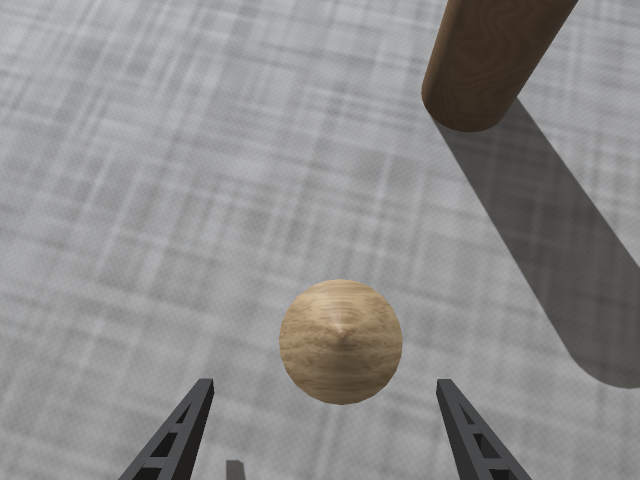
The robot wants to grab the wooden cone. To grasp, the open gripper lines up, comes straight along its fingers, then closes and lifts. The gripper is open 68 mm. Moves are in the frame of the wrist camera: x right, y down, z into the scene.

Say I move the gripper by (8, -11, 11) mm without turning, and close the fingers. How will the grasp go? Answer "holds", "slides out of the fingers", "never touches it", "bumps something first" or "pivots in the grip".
slides out of the fingers
